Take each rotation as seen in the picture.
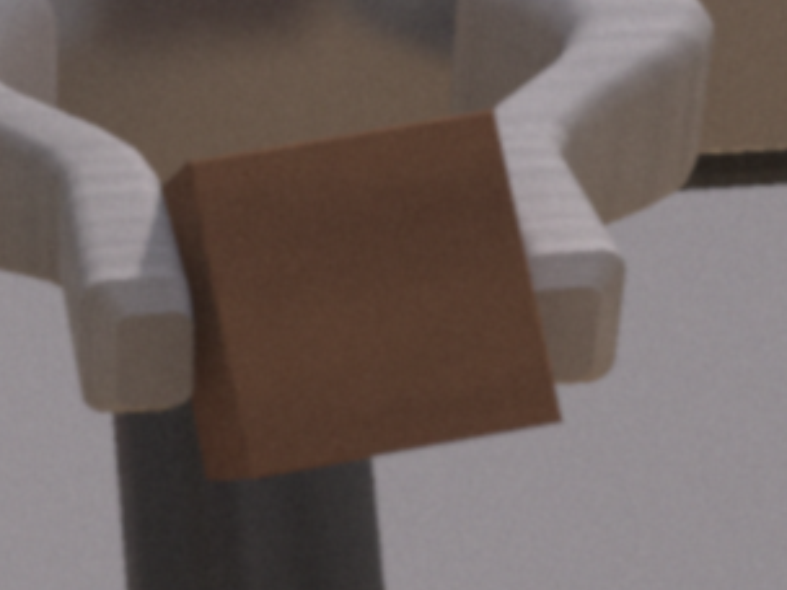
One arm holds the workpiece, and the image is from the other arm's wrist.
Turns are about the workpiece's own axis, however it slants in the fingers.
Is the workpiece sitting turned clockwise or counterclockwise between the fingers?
counterclockwise
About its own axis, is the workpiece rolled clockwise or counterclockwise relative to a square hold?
counterclockwise
